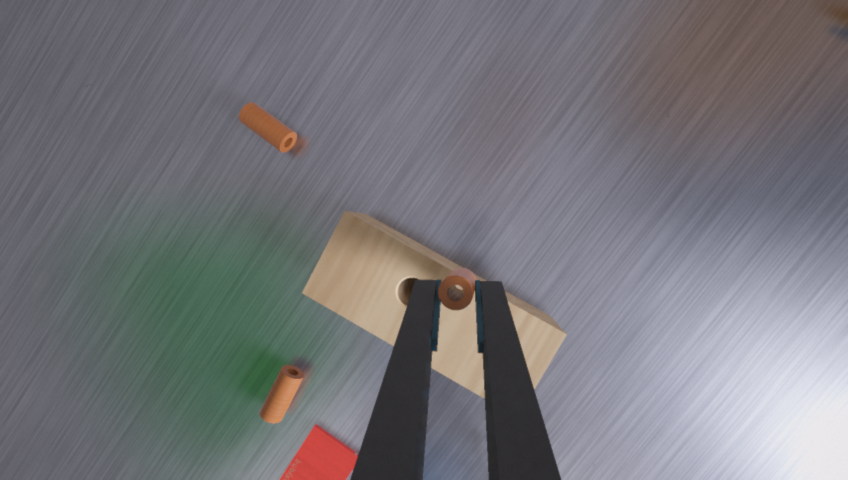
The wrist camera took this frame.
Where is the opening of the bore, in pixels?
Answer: [411, 292]
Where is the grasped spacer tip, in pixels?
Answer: [461, 282]
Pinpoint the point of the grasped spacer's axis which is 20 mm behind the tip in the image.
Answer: [456, 292]
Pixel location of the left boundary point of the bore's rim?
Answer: [397, 292]
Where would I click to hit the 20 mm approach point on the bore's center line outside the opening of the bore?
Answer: [401, 303]
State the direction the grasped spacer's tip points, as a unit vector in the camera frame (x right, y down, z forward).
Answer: [0.16, -0.03, 0.99]
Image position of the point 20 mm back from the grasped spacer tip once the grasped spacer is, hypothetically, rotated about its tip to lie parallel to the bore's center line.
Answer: [460, 292]
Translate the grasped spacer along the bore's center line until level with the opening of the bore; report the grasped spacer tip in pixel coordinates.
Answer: [461, 281]
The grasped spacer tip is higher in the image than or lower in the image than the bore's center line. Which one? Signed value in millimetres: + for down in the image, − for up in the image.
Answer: -4.2
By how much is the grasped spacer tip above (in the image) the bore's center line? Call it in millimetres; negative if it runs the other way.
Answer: 4.2
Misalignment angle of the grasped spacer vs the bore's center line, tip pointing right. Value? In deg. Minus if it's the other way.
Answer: 3
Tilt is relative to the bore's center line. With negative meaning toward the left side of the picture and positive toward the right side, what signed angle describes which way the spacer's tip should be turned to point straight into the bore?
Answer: -3°
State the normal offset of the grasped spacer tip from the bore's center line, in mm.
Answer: 17.8 mm
